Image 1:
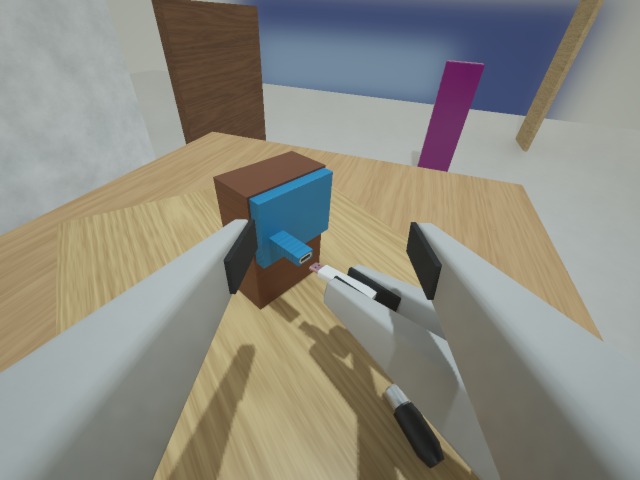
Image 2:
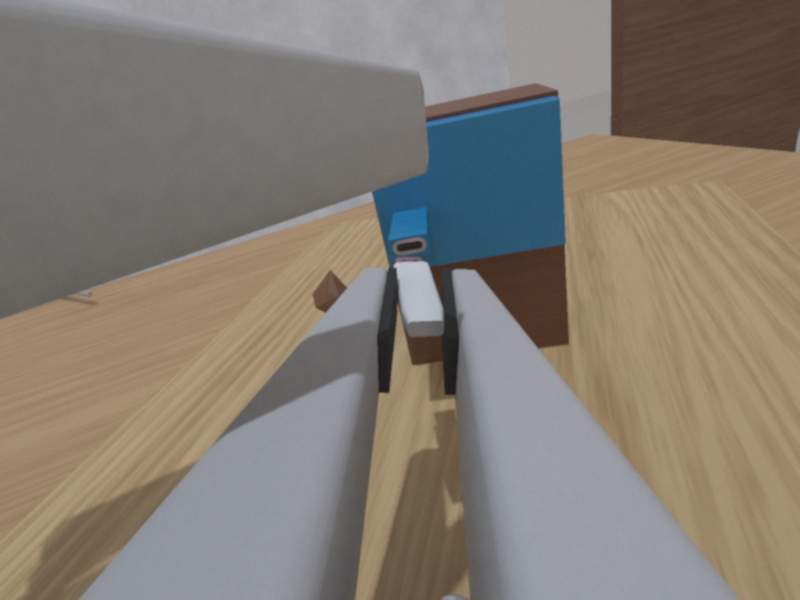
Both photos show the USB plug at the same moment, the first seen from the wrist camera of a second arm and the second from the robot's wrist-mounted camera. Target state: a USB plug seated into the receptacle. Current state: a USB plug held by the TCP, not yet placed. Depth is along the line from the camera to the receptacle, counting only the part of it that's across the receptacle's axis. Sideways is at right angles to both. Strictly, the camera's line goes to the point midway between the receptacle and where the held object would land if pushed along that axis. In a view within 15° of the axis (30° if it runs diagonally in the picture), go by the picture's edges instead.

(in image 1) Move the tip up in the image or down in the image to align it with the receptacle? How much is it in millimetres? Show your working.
Tip at (312, 265), receptacle at (305, 257)
Gap along the axis ≈ 6.7 mm
Pushed straight in, it lands at (305, 260)
Its miss has a component of 2.5 px down in the image
Scale that way ≈ 1.59 px/mm
Offset = 2.5 / 1.59 = 1.6 mm
=> 1.6 mm up
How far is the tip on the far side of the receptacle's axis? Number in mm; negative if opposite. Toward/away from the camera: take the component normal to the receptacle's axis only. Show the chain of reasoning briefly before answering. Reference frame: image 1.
Image 1: tip at (312, 265), receptacle at (305, 257)
Image 2: tip at (408, 260), receptacle at (409, 246)
Let g be the gap along the axis, d the offset away from image 1's camera, and s the offset downward in image 1
s ≈ 1.6 mm
In image 1 it looks 6.4 mm out along the axis: 0.86 g + 0.52 d = 6.4
In image 2 it looks 0.1 mm across the axis (right is positive): 0.8 d - 0.6 s = 0.1
Solving: g = 6.6 mm, d = 1.3 mm
=> 1.3
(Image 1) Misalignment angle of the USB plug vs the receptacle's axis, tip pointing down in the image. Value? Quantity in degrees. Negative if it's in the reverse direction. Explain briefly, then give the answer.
Tip at (312, 265)
30 mm back along its center line: (354, 288)
If it were straight, that would be at (350, 291)
The difference has a component of 5.0 px up in the image
At about 1.75 px/mm, that's 5.0 / 1.75 = 2.9 mm
Its back end leans asin(2.9 / 30) = 6° that way, so its tip points down in the image
=> 6
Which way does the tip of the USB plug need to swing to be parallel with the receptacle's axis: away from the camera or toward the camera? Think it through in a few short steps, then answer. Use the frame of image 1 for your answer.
If it were straight, the USB plug would be seen about 61° from end-on
It's seen about 66° from end-on
Its back end leans 66 - 61 = 5° away from the camera, so its tip points toward the camera
=> Away
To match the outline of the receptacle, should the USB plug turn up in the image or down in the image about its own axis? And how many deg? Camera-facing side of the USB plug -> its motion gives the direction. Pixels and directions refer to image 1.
11° down
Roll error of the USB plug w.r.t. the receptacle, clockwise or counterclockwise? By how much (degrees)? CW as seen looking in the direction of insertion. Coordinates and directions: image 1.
11° clockwise
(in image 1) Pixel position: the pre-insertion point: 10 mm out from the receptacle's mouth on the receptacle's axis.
(317, 265)
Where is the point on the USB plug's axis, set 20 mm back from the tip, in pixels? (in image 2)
(415, 287)
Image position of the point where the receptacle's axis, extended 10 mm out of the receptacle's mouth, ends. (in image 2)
(408, 258)
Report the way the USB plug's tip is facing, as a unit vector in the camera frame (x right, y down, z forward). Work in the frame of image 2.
[-0.08, -0.45, 0.89]
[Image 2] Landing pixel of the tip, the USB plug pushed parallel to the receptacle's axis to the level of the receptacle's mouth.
(409, 252)
